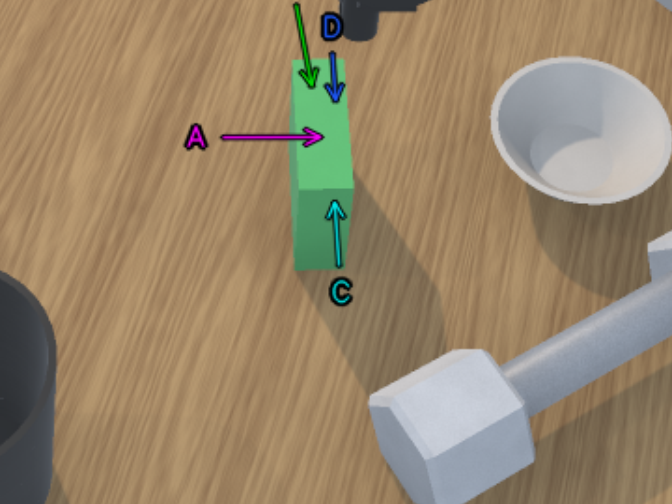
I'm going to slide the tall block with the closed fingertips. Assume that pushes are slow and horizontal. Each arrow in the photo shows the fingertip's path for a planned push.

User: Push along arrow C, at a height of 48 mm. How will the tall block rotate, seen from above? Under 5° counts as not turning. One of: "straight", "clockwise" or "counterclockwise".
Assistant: straight
